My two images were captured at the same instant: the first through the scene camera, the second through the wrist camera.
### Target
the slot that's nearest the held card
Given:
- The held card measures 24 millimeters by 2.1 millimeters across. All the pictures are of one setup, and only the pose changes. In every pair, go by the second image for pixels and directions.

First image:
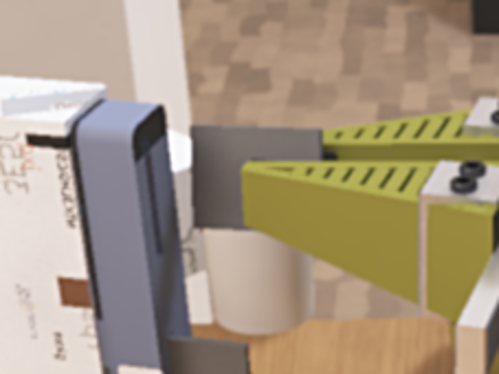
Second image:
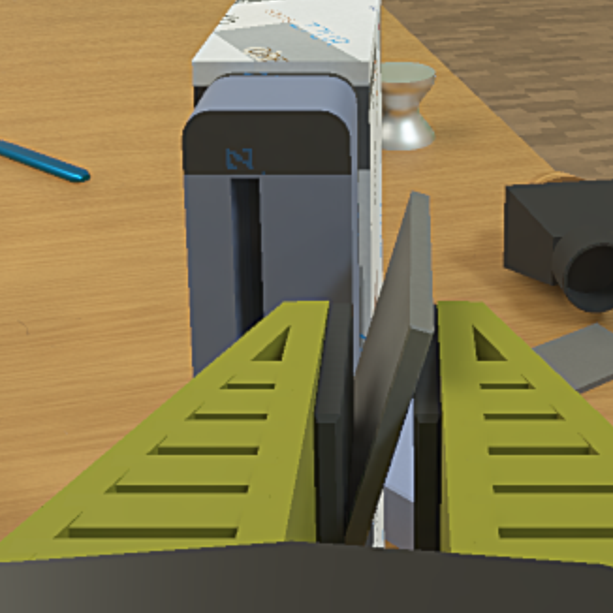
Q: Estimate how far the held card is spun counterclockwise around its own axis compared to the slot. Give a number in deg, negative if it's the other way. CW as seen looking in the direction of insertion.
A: -17
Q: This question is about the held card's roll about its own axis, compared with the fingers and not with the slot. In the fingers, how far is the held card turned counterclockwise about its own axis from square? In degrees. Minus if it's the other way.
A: -17
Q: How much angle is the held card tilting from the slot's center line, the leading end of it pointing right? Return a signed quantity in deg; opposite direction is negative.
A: 1
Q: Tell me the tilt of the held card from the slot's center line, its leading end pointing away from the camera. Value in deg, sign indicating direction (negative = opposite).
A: 3
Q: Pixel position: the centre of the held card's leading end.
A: (390, 288)

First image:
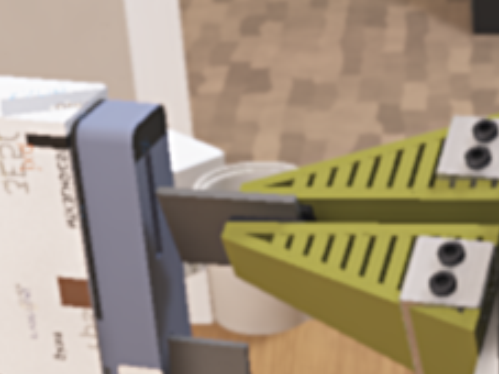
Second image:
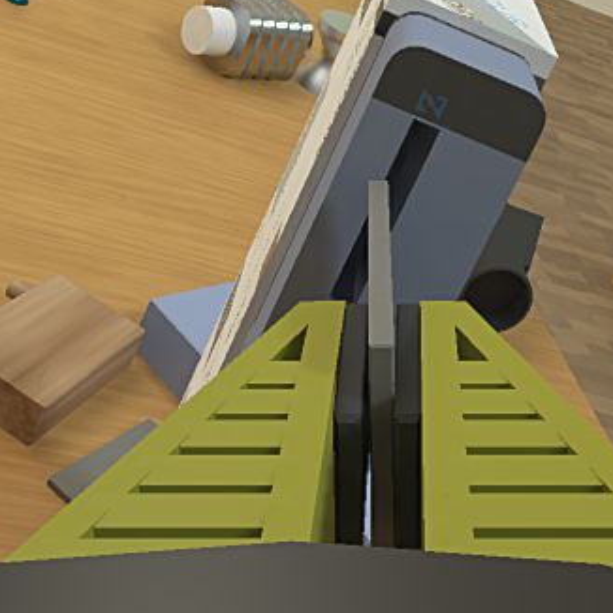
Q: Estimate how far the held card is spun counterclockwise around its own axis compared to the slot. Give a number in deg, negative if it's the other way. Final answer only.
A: 24
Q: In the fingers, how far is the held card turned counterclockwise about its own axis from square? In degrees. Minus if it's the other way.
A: 0
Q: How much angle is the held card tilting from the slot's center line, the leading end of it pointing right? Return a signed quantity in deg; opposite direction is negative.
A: -2
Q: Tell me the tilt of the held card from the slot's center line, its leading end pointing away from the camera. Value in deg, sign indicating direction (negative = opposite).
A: 0
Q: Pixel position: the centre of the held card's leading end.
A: (378, 277)
